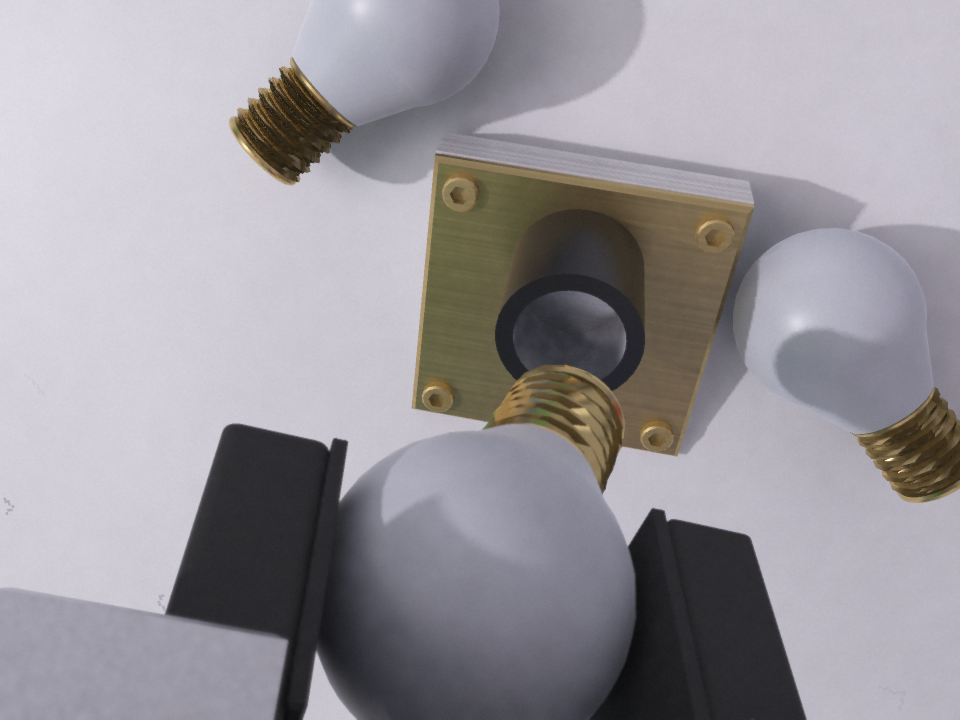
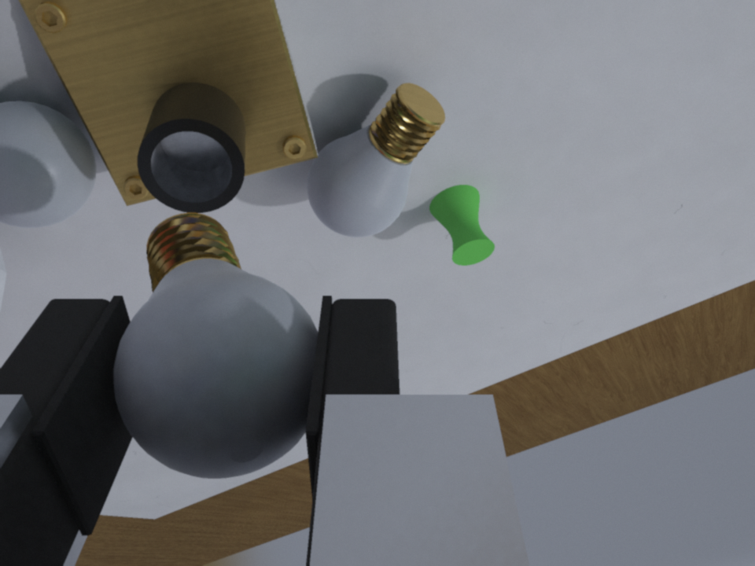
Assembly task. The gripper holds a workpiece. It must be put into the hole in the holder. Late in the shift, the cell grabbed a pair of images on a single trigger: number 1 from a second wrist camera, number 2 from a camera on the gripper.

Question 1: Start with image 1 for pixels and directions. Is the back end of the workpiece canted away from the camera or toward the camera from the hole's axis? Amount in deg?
toward, 6 degrees
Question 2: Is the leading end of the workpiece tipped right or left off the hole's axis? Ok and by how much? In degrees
right, 12 degrees
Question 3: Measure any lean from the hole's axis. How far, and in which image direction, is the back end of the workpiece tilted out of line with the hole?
12° to the left
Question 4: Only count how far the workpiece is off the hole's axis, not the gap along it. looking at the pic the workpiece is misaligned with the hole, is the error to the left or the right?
to the right
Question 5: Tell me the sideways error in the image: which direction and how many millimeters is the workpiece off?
Right, 0.7 mm
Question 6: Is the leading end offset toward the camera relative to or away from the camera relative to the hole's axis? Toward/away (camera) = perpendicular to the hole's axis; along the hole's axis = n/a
toward
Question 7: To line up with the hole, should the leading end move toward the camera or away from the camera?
away
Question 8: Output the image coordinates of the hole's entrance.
[569, 340]
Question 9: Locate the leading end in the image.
[565, 417]
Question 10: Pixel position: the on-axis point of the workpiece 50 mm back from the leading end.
[422, 686]
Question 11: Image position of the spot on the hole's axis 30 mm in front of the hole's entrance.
[555, 458]
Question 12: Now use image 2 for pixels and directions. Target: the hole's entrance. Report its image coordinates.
[192, 168]
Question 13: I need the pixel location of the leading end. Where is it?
[188, 246]
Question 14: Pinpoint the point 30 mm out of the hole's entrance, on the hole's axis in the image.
[180, 236]
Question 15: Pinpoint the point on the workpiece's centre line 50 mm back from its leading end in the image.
[242, 434]
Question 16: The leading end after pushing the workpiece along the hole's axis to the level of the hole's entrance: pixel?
[197, 185]
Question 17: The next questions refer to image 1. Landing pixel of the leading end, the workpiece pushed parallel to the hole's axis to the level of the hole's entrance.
[576, 317]
